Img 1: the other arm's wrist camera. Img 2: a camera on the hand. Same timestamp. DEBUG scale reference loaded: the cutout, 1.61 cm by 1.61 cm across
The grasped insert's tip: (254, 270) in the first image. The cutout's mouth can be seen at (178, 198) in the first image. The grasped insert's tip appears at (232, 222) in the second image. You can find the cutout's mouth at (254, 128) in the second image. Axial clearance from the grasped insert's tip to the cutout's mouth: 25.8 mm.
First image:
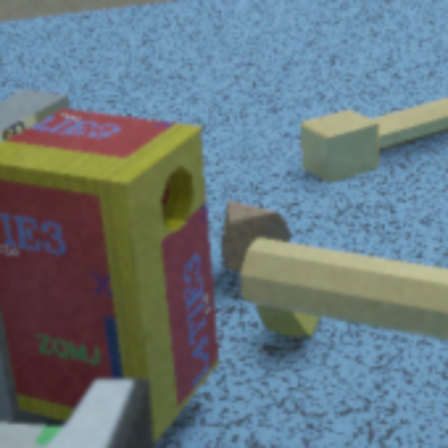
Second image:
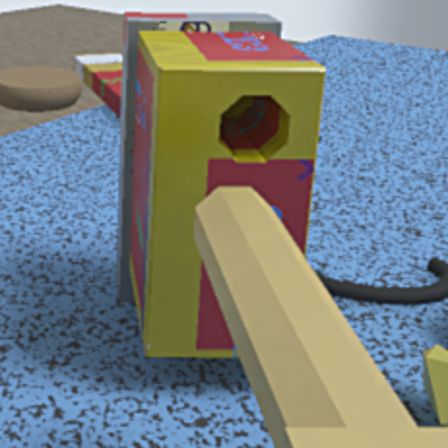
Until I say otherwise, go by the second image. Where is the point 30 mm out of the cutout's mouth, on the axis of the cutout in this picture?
(297, 181)
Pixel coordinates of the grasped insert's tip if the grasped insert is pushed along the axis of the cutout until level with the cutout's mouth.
(206, 171)
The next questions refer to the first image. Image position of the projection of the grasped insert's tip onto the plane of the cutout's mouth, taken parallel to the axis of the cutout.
(161, 253)
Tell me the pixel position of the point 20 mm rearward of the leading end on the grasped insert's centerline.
(332, 284)
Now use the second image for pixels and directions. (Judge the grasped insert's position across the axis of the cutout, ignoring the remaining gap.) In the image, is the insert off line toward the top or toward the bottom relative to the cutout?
Toward the bottom
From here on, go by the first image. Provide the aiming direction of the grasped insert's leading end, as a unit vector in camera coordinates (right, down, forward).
[-0.93, -0.13, 0.33]
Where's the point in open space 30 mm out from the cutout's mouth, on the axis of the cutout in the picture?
(285, 215)
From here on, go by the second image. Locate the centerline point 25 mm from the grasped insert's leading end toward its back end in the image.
(268, 292)
